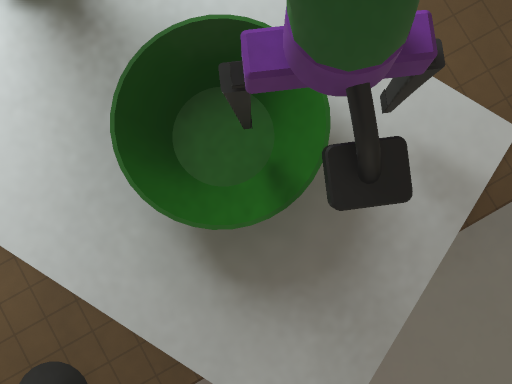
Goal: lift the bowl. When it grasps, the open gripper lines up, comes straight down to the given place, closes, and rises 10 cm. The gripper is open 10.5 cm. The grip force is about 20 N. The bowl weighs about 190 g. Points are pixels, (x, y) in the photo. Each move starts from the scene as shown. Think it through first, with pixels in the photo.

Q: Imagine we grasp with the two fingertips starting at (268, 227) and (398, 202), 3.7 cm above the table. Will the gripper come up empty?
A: Way in: a finger hits the bowl at (267, 219).
Answer: Yes

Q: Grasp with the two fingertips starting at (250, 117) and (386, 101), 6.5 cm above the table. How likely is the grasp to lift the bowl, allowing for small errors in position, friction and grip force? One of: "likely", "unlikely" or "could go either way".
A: Way in: clear.
Between the pads: nothing. They close 0.3 cm short of it.
Answer: unlikely
